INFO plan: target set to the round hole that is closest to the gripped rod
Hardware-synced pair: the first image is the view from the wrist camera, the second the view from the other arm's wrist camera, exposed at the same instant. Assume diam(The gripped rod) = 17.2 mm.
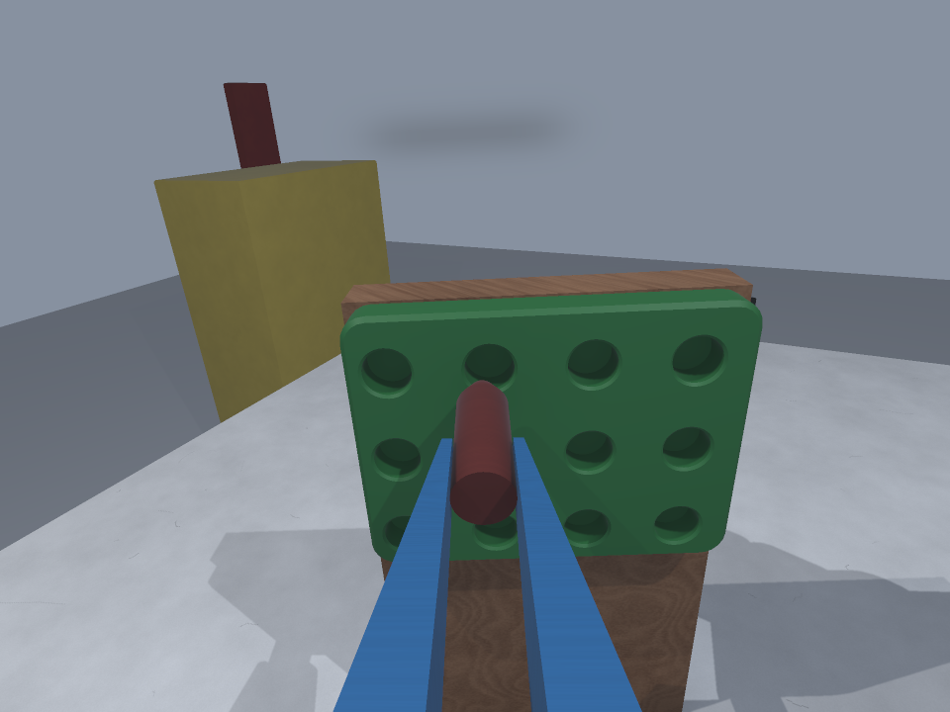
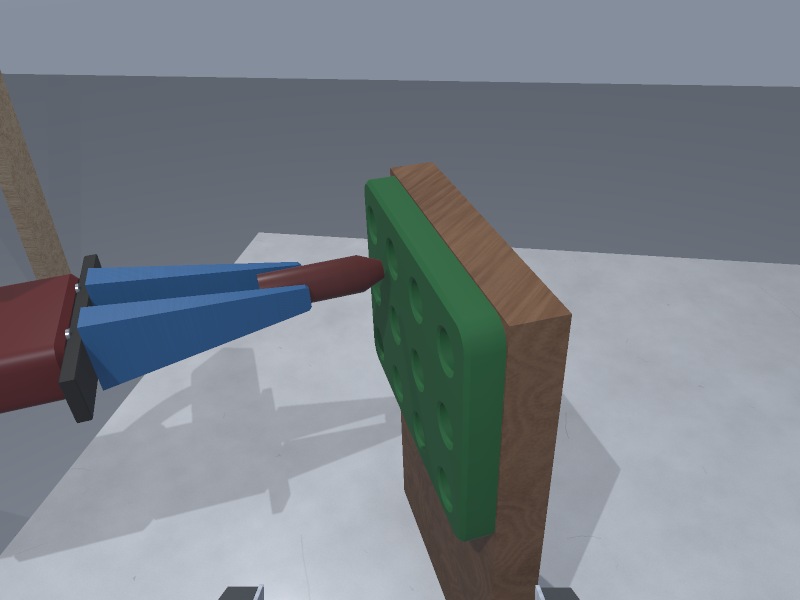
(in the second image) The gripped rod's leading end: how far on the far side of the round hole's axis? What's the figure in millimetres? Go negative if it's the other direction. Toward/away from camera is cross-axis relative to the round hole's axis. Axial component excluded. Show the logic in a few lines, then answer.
The second image: tip at [381, 269], round hole at [391, 259]
The first image: tip at [482, 391], round hole at [489, 369]
Let g be the gap along the axis, d the offset away from the second image's camera, and s the offset downward in the second image
s ≈ 3.8 mm
In the second image it looks 5.2 mm out along the axis: 0.98 g + 0.21 d = 5.2
In the first image it looks -2.9 mm across the axis (right is positive): -0.86 d + 0.5 s = -2.9
Solving: g = 4.1 mm, d = 5.6 mm
Answer: 5.6
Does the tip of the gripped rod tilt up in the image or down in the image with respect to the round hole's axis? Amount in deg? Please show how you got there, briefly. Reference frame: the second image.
Tip at [381, 269]
30 mm back along its center line: [317, 282]
If it were straight, that would be at [316, 280]
The difference has a component of 1.8 px down in the image
At about 2.24 px/mm, that's 1.8 / 2.24 = 0.8 mm
Its back end leans asin(0.8 / 30) = 2° that way, so its tip points up in the image
Answer: up, 2 degrees
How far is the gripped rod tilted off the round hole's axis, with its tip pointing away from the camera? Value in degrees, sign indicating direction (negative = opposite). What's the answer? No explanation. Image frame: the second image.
-1
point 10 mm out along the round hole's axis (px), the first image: [490, 382]
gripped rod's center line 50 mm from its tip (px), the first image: [483, 485]
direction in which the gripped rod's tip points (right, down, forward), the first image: [0.00, -0.44, 0.90]
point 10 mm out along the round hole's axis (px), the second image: [370, 262]
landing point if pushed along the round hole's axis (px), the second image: [390, 267]
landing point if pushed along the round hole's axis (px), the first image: [482, 385]
